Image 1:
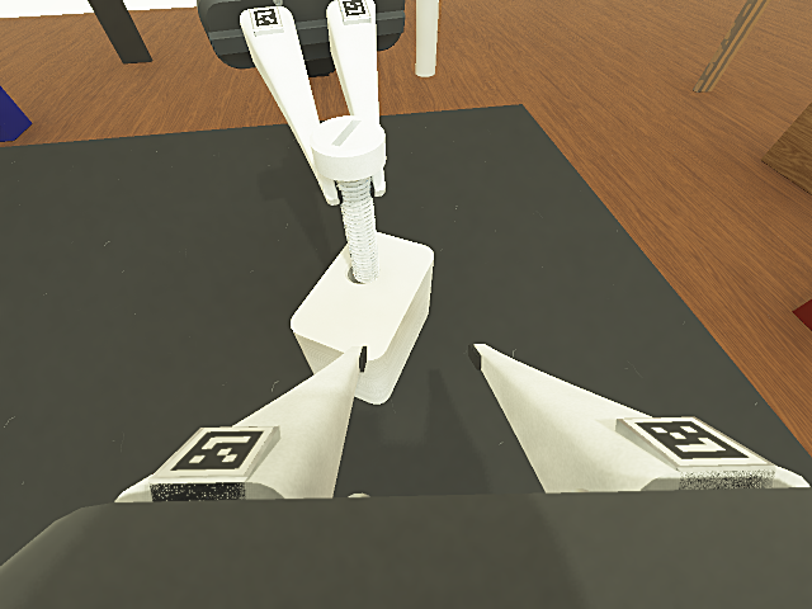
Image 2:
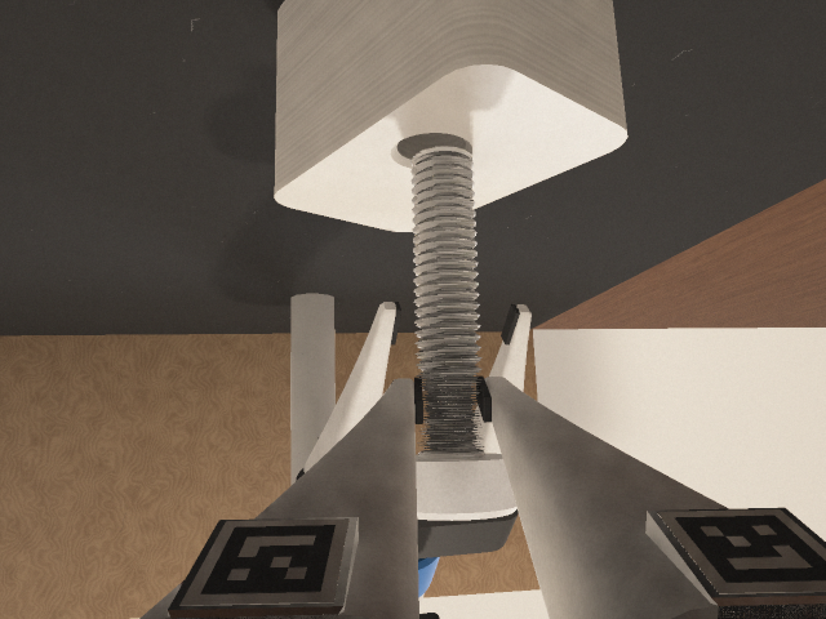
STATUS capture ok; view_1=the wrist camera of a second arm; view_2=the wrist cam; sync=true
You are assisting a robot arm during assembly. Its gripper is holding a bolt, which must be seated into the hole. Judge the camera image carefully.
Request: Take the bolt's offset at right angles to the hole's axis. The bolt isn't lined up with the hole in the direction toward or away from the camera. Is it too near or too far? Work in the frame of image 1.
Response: Too near
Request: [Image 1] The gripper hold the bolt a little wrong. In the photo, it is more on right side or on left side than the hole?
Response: Right side
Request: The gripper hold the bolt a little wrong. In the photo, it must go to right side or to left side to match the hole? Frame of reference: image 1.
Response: Left side
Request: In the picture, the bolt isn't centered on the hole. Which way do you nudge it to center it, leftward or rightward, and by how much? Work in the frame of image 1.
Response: Leftward, 4 mm
